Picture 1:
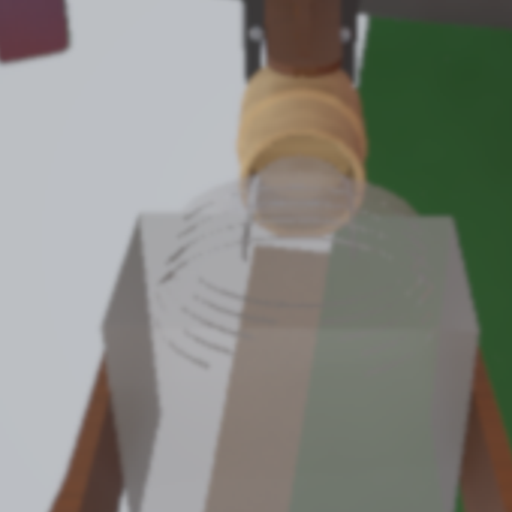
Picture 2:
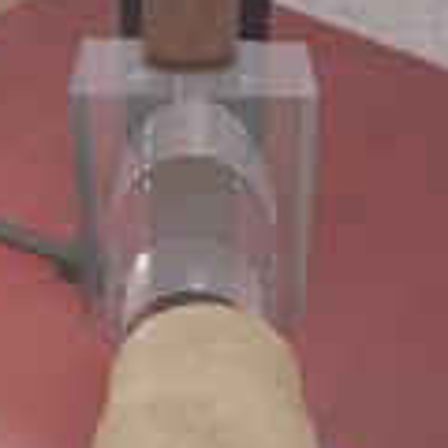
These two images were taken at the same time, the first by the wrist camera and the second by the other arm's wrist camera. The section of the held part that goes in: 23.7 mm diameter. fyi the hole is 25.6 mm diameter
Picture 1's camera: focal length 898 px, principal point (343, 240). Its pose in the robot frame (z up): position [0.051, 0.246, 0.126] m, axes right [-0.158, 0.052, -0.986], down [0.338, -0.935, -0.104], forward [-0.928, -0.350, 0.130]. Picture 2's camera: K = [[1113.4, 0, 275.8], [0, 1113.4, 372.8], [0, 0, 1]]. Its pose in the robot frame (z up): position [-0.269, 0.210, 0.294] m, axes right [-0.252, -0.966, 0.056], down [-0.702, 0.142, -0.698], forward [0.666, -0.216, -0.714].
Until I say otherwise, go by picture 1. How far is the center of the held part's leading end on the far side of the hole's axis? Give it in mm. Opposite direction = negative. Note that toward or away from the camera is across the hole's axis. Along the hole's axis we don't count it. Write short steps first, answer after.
Picture 1: tip at (300, 200), hole at (302, 187)
Picture 2: tip at (192, 348), hole at (205, 384)
Let g be the gap along the axis, d the offset away from picture 1's camera, and s the offset to the right in picture 1
s ≈ -0.4 mm
In picture 1 it looks 2.9 mm out along the axis: 0.49 g + 0.87 d = 2.9
In picture 2 it looks 5.9 mm out along the axis: 0.56 g - 0.02 d - 0.83 s = 5.9
Solving: g = 9.9 mm, d = -2.2 mm
Final answer: -2.2

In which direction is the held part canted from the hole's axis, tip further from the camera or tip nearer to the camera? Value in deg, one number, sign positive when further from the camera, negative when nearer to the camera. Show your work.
Tip at (300, 200)
50 mm back along its center line: (295, 339)
If it were straight, that would be at (303, 339)
The difference has a component of 0.0 px nearer to the camera
At about 4.37 px/mm, that's 0.0 / 4.37 = 0.0 mm
Its back end leans asin(0.0 / 50) = 0° that way
Final answer: 0

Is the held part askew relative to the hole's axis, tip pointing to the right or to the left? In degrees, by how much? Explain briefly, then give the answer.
Tip at (300, 200)
50 mm back along its center line: (295, 339)
If it were straight, that would be at (303, 339)
The difference has a component of 7.6 px to the left
At about 5.59 px/mm, that's 7.6 / 5.59 = 1.4 mm
Its back end leans asin(1.4 / 50) = 2° that way, so its tip points to the right
Final answer: 2 deg right

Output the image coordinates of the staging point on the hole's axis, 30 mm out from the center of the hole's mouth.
(303, 257)

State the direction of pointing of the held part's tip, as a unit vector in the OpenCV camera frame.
[-0.02, -0.54, 0.84]

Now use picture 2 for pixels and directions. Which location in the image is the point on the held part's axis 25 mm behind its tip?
(193, 273)

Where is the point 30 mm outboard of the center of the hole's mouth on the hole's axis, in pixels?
(205, 292)

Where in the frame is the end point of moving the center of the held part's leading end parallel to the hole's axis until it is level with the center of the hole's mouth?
(191, 381)

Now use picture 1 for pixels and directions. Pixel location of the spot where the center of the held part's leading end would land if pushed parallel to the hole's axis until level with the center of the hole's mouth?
(300, 179)

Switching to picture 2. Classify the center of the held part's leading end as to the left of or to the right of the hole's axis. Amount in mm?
2.2 mm left
